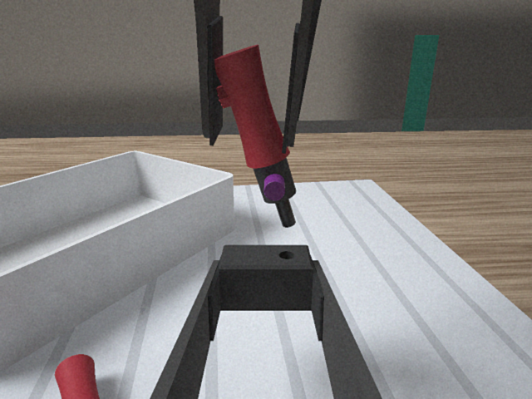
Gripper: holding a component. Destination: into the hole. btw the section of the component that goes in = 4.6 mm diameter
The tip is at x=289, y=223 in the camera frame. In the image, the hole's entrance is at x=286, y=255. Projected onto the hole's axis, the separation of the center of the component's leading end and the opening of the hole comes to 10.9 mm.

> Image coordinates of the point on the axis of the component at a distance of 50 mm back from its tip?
x=239, y=67

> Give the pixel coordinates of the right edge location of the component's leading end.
x=296, y=222

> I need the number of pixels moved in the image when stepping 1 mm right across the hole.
3.0

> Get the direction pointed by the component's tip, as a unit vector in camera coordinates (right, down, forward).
[0.29, 0.87, 0.40]

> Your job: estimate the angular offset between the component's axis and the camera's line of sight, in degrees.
62°

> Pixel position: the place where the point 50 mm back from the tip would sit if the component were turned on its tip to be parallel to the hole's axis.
x=293, y=58

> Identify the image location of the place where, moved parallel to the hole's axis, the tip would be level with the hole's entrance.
x=288, y=253

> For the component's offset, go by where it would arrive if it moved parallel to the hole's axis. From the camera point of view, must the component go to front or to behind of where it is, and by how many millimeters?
To front, 1 mm

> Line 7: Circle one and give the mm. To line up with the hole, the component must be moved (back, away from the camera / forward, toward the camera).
Forward, toward the camera, 1 mm

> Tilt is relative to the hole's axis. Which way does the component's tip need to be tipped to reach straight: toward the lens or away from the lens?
Toward the lens, by 4°.

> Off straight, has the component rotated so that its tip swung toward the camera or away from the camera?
Away from the camera

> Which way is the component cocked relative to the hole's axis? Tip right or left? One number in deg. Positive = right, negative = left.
+17

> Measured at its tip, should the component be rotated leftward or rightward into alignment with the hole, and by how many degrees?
Leftward, 17°
